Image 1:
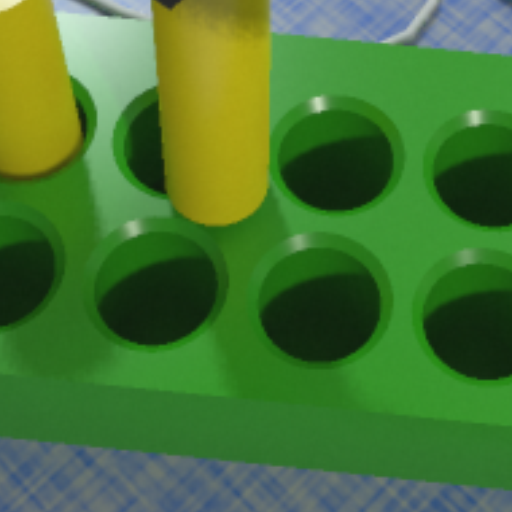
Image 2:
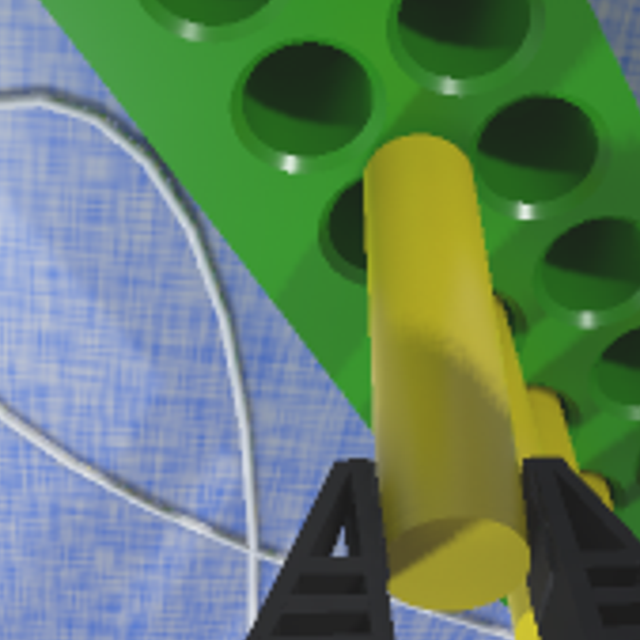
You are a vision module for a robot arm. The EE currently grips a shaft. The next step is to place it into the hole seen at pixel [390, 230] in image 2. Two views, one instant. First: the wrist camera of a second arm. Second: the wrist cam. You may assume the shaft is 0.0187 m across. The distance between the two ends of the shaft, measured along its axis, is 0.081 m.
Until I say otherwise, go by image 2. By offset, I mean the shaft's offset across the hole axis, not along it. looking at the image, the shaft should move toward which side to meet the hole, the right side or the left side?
the left side

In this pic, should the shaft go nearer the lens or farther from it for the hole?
Farther

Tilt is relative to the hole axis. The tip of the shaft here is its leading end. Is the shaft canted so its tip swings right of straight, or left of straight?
Right
